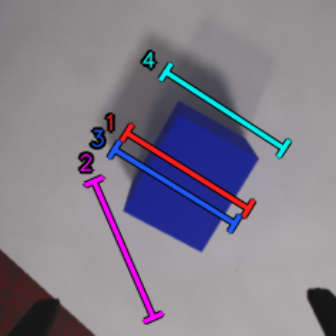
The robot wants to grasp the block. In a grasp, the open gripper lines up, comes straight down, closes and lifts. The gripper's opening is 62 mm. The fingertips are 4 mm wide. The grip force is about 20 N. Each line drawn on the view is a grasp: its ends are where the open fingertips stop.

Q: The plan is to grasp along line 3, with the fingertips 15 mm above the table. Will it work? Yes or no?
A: Yes
